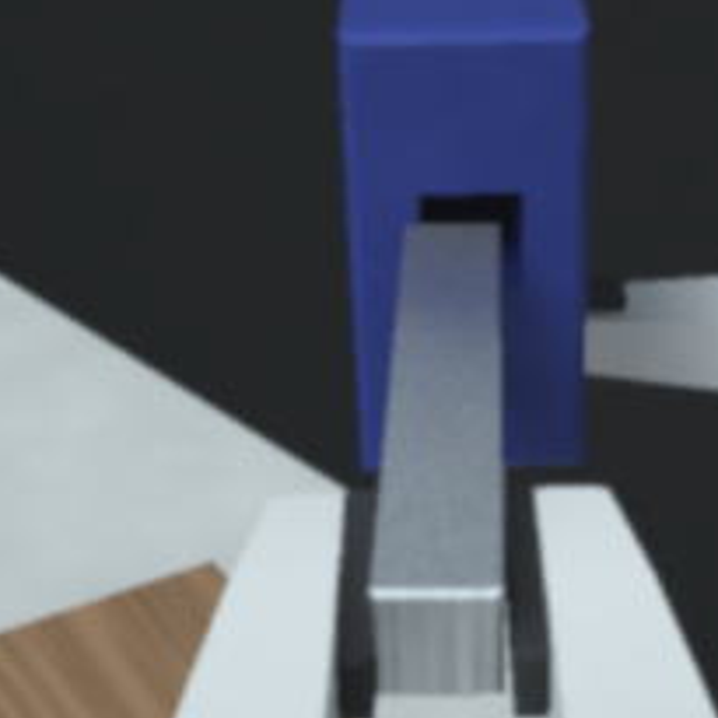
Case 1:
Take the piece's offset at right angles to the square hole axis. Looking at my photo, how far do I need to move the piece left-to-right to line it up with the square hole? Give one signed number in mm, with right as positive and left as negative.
+1.6 mm

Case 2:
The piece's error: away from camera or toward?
Away from the camera.

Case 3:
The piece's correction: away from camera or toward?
Toward the camera.

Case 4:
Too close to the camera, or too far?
Too far.

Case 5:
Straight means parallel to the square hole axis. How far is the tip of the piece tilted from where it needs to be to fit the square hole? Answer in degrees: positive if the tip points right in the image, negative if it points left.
+2°

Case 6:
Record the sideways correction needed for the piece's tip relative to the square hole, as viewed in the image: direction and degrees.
Left, 2°

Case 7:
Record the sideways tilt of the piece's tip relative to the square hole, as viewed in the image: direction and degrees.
Right, 2°
